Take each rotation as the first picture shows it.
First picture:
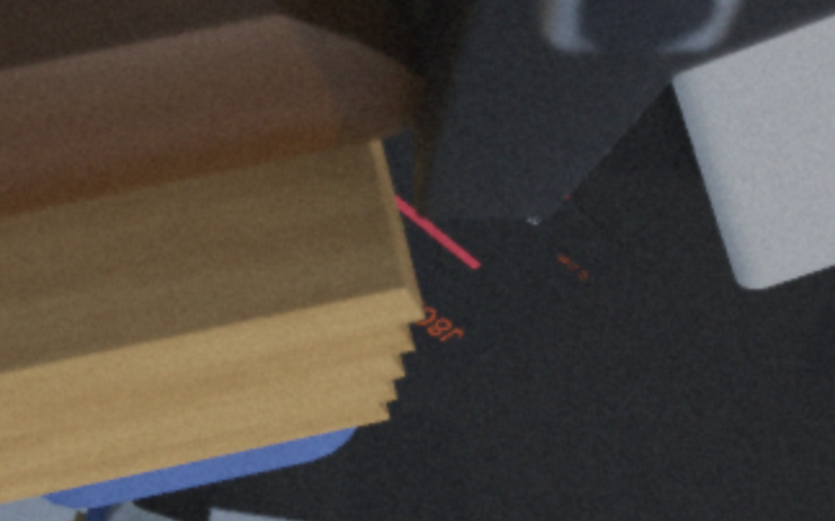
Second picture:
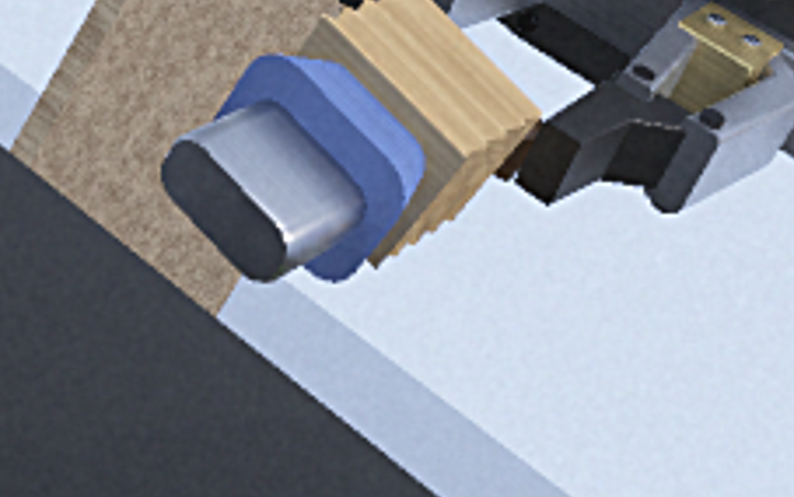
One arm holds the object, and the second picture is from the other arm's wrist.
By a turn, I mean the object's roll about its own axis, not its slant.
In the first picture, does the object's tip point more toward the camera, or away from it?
Away
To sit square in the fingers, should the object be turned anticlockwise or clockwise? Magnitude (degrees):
Clockwise, 12°
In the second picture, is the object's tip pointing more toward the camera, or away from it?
Toward
